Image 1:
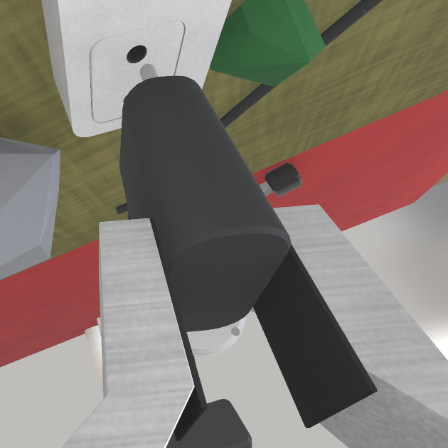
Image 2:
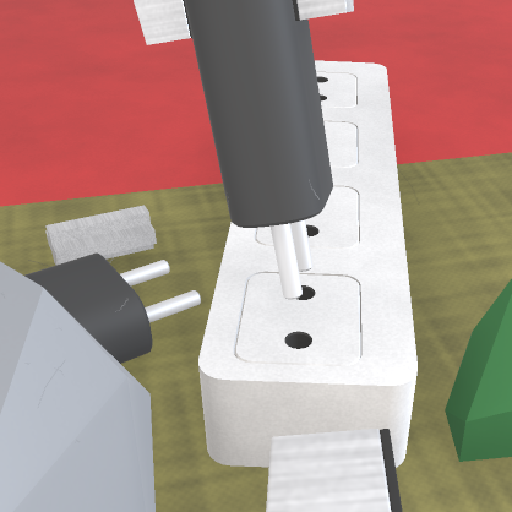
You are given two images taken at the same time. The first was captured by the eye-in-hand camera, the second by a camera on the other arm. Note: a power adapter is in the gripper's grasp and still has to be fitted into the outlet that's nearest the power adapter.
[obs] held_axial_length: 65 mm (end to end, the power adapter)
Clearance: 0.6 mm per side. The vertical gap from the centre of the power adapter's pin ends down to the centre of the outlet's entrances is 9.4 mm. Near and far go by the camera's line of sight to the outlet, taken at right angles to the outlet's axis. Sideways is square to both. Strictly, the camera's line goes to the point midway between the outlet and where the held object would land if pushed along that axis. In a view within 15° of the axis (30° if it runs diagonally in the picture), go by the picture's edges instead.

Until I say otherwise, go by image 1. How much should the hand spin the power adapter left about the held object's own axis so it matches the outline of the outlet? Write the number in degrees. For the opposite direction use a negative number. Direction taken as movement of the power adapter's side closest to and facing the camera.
4
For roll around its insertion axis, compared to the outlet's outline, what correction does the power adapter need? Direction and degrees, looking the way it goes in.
Counterclockwise 4°
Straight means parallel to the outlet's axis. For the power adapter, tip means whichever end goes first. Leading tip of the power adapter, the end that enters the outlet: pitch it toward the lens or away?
Toward the lens
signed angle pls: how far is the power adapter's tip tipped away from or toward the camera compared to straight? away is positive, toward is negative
+19°
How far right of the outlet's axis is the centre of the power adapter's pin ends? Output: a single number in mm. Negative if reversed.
-0.2
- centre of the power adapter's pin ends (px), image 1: (143,98)
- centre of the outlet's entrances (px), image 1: (134,78)
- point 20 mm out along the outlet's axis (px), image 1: (158,124)
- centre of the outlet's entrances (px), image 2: (300,315)
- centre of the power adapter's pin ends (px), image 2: (299,282)
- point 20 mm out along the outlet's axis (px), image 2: (301,244)
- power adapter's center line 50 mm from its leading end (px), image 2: (258,55)
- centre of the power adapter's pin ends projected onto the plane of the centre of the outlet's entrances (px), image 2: (299,314)
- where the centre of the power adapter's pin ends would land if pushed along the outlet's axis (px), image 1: (133,77)
